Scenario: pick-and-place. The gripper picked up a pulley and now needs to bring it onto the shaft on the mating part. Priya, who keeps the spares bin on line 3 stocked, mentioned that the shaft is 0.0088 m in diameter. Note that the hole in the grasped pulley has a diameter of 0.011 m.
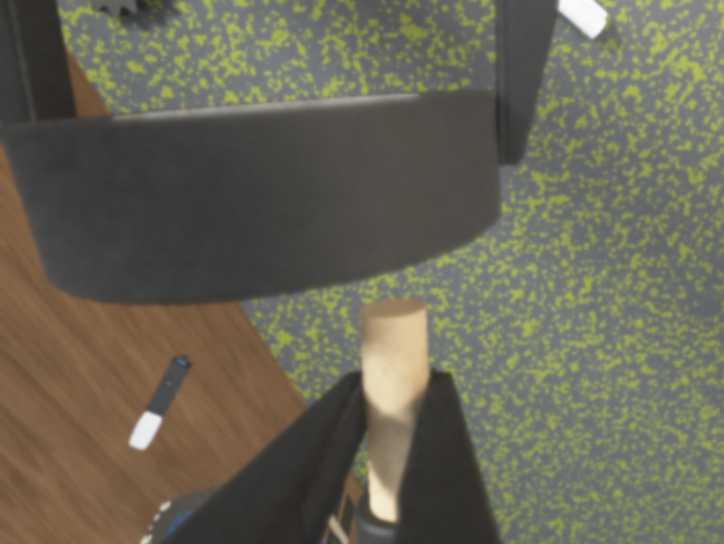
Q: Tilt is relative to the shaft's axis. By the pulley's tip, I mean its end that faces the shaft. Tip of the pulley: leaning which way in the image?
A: Right

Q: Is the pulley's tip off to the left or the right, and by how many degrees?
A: The right, 5°

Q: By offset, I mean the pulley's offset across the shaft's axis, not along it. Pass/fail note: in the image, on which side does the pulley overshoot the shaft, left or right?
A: Left

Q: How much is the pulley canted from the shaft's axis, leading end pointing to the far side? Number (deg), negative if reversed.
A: 4

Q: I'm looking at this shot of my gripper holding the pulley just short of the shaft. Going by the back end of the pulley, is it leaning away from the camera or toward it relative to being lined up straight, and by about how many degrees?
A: Toward the camera, 4°
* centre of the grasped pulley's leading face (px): (301, 229)
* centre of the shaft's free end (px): (392, 307)
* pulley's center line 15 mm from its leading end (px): (279, 111)
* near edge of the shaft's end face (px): (395, 317)
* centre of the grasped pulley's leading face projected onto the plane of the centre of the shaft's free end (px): (307, 311)
